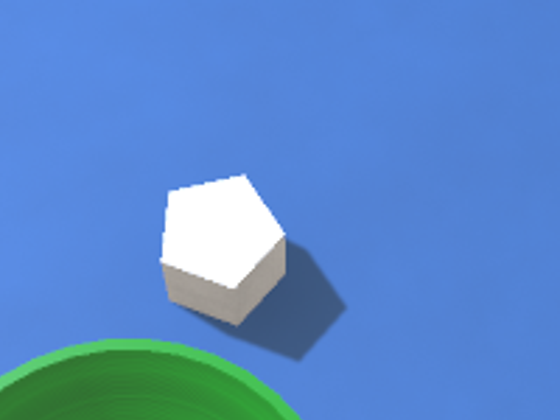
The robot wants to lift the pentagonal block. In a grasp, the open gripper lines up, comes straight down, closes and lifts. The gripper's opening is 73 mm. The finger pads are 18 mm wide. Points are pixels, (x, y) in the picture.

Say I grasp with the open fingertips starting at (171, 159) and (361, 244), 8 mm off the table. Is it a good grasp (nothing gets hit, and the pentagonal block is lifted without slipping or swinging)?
No.
